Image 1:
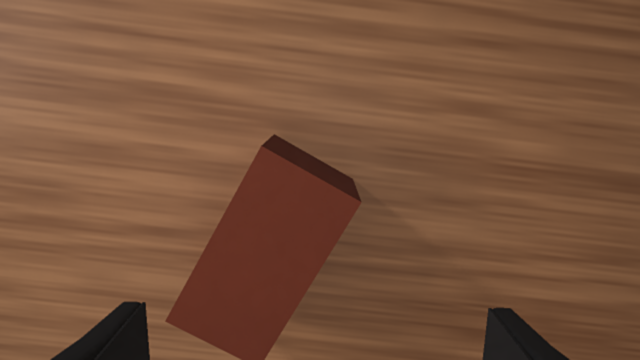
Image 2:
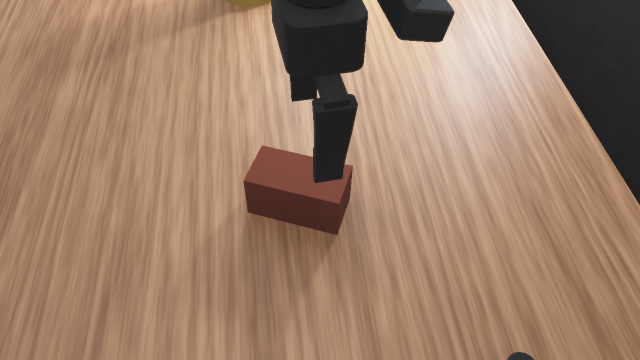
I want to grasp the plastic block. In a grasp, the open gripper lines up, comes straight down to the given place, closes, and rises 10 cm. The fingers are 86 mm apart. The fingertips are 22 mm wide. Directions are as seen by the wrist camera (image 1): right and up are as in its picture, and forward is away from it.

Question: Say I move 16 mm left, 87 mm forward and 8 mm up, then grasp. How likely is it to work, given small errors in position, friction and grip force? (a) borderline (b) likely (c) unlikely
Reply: a

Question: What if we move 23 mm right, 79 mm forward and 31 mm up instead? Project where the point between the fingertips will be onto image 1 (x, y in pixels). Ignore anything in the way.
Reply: (369, 204)

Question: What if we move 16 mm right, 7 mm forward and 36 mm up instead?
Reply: (374, 199)

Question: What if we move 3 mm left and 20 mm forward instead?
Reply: (308, 316)

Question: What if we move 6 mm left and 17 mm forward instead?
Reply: (298, 320)

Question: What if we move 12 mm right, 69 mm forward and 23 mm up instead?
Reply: (346, 224)

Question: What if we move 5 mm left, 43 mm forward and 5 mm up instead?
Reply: (304, 282)
